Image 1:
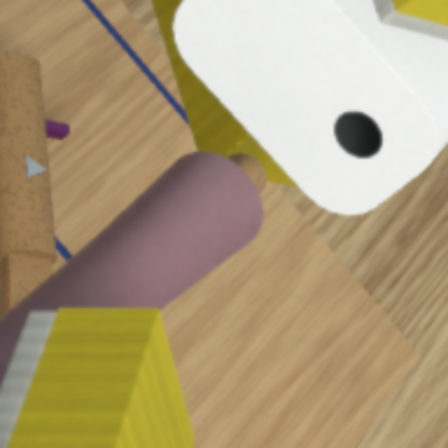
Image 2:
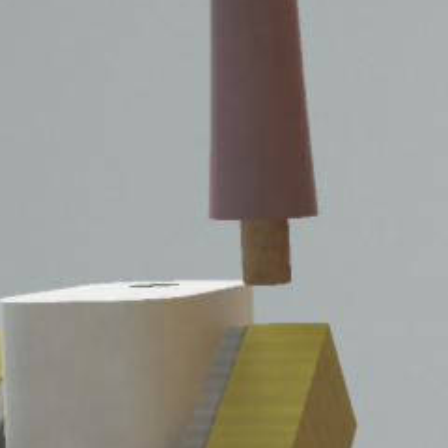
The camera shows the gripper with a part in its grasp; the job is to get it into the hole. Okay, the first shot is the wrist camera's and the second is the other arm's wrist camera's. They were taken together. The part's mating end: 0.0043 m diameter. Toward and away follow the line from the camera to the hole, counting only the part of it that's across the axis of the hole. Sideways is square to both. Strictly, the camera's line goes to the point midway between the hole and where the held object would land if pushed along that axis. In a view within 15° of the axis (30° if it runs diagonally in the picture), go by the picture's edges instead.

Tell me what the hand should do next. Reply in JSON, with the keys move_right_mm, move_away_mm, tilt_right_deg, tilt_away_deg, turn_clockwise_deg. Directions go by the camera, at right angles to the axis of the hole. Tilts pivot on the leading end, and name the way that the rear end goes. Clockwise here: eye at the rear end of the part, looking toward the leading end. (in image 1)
{"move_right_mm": 4.7, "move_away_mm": -11.7, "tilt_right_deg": 3, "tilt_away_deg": 0, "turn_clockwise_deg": 0}
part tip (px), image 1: (246, 173)
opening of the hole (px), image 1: (358, 134)
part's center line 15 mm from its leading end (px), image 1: (164, 243)
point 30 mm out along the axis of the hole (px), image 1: (206, 296)
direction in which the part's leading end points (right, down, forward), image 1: [0.27, -0.45, 0.85]
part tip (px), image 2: (267, 283)
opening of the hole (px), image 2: (154, 285)
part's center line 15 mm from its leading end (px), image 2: (259, 122)
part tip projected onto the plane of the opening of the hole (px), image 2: (267, 286)
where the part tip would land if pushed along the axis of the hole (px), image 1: (247, 172)
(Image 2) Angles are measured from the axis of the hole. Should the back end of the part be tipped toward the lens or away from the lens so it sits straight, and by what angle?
Away from the lens, 3°
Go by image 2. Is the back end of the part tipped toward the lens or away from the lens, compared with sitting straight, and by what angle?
Toward the lens, 3°
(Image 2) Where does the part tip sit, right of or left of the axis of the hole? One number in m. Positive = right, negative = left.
0.0101
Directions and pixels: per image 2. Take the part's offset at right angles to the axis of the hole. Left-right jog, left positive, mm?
10.1 mm
